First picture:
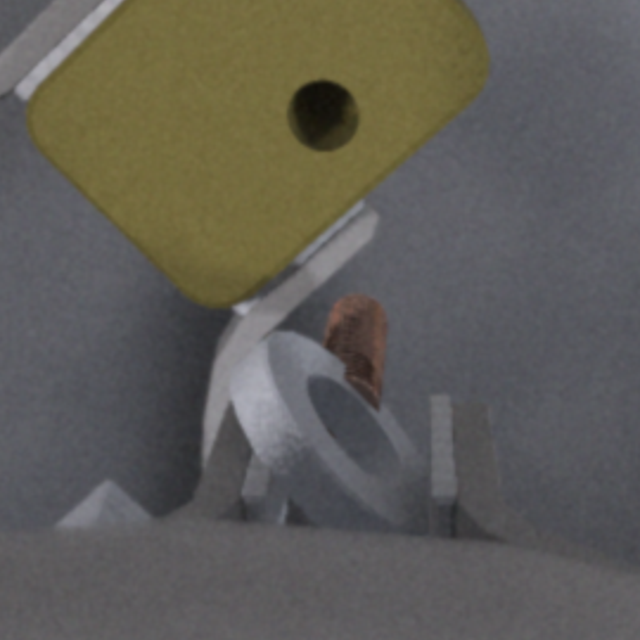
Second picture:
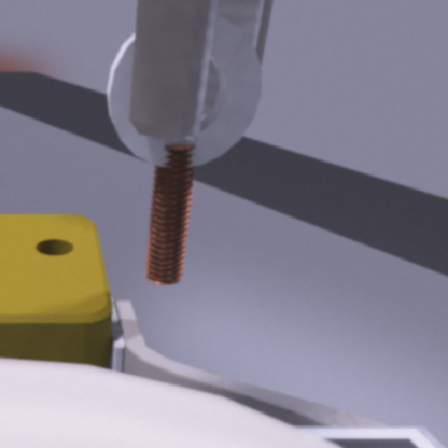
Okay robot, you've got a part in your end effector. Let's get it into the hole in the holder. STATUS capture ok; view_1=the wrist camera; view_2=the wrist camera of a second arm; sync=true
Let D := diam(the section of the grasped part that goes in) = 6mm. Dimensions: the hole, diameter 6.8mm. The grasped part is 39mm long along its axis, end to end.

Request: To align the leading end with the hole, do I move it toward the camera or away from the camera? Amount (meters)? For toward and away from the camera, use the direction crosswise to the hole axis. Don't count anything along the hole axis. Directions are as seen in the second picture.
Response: 0.0092 m away
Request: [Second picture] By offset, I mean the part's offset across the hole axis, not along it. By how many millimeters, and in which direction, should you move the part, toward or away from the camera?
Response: 9.2 mm away from the camera
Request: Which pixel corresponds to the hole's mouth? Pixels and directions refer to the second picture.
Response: (54, 247)
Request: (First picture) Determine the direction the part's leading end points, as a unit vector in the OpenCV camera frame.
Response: [-0.01, -0.35, 0.94]
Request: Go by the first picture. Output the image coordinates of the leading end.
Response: (358, 320)
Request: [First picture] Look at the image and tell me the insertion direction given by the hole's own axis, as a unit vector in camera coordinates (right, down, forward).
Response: [-0.02, -0.36, 0.93]
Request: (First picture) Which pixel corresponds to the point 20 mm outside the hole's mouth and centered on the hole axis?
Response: (304, 163)
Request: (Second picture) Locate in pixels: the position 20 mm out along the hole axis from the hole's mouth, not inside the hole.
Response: (55, 135)
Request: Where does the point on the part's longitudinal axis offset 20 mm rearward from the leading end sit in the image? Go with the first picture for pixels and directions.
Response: (346, 399)
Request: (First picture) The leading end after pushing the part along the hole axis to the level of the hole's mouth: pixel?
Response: (358, 319)
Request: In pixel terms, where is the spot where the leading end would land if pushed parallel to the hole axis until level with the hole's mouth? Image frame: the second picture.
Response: (163, 278)
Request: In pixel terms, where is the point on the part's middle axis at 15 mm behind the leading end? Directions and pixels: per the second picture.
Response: (172, 188)
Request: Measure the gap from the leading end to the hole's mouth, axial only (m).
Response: 0.0002
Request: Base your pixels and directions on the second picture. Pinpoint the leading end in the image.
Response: (163, 277)
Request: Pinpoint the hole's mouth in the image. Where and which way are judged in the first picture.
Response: (323, 116)
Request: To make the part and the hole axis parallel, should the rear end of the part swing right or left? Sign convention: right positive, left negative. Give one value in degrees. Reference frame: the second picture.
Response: 1
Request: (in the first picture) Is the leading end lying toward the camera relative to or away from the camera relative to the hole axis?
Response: away
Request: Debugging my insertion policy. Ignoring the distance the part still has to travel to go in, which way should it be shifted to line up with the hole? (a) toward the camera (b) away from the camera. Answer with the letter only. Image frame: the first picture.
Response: a
